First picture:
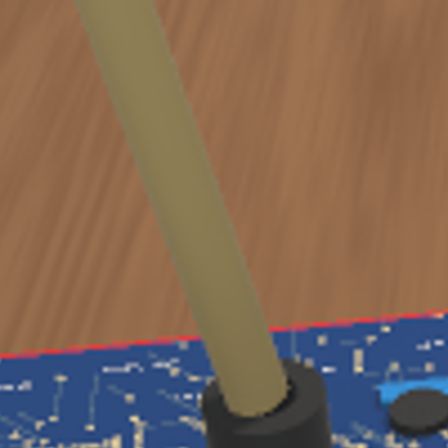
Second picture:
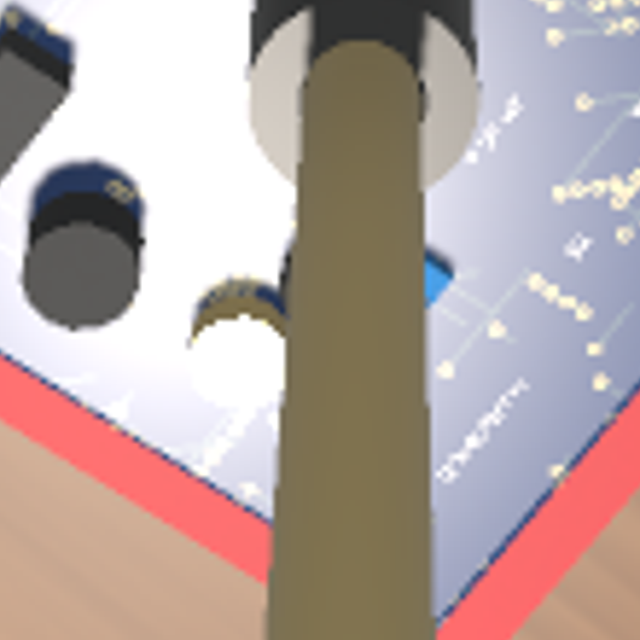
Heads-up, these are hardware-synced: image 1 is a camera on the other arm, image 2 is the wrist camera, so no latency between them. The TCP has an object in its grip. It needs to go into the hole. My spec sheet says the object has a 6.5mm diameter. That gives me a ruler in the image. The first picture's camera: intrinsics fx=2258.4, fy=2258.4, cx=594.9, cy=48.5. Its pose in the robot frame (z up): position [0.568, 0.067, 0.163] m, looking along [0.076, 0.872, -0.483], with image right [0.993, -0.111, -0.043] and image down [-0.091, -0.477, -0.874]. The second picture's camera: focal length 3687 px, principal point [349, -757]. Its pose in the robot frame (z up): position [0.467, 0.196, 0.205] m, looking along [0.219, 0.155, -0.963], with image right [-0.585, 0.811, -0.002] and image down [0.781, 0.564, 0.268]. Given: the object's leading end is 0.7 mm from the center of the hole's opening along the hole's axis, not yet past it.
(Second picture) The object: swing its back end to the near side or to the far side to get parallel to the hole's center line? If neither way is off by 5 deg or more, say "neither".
far side

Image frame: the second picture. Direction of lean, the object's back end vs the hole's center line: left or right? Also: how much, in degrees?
0 deg

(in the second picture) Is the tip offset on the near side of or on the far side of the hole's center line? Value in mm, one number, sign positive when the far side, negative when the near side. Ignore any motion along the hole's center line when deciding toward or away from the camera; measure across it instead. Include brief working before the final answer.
The second picture: tip at [361, 97], hole at [362, 102]
The first picture: tip at [257, 392], hole at [263, 395]
Let g be the gap along the axis, d the offset away from the second picture's camera, and s the offset to the right in the second picture
s ≈ -0.1 mm
In the second picture it looks -0.3 mm out along the axis: 0.48 g + 0.88 d = -0.3
In the first picture it looks 0.3 mm out along the axis: 0.8 g + 0.3 d + 0.52 s = 0.3
Solving: g = 0.7 mm, d = -0.7 mm
Final answer: -0.7

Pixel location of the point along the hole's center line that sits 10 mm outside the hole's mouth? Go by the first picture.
[251, 315]

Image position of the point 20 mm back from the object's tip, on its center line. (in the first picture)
[203, 246]

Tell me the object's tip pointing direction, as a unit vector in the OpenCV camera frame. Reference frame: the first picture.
[0.17, 0.79, 0.58]

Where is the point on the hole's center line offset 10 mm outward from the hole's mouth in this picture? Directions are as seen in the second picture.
[363, 196]

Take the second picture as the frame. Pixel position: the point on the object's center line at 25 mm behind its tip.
[358, 264]

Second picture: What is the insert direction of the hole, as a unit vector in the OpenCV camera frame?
[0.00, -0.27, 0.96]

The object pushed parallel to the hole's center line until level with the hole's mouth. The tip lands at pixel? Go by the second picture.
[361, 91]

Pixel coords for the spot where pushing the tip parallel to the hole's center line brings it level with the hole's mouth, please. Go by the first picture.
[257, 398]

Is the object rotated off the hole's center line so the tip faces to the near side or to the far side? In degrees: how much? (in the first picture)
6 deg to the far side

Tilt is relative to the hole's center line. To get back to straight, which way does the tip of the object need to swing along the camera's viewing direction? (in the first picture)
Toward the camera
